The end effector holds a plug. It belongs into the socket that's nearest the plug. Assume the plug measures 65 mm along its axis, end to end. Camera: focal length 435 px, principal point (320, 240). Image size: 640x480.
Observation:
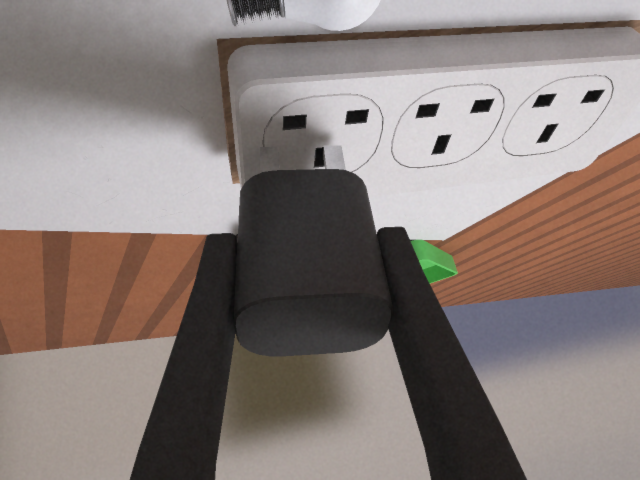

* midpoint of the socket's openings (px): (323, 141)
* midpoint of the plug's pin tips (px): (300, 170)
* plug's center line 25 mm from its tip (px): (305, 220)
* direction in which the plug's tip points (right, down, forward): [-0.08, -0.76, 0.64]
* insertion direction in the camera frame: [-0.24, -0.78, 0.57]
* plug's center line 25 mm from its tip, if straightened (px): (316, 221)
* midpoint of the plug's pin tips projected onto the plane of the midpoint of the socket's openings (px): (299, 165)

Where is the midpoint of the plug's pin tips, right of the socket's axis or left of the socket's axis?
left

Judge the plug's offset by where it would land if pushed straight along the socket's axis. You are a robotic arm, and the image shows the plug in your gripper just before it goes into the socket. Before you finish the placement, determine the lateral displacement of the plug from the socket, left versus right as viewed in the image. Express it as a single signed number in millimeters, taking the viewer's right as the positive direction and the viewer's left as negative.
-11.3 mm

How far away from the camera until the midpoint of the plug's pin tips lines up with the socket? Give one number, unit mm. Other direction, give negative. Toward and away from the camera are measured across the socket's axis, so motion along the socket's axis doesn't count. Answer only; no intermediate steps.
-7.1

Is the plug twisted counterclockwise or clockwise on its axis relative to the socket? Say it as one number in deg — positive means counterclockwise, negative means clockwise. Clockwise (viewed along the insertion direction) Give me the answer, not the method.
2.0

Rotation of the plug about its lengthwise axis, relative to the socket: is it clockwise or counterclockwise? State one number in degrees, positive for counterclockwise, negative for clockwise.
2.0

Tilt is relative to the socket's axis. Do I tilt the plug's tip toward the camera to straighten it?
Yes.

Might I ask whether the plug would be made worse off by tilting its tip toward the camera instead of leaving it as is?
No

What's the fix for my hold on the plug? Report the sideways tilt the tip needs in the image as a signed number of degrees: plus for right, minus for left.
-7.9°
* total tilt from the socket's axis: 9.6 degrees
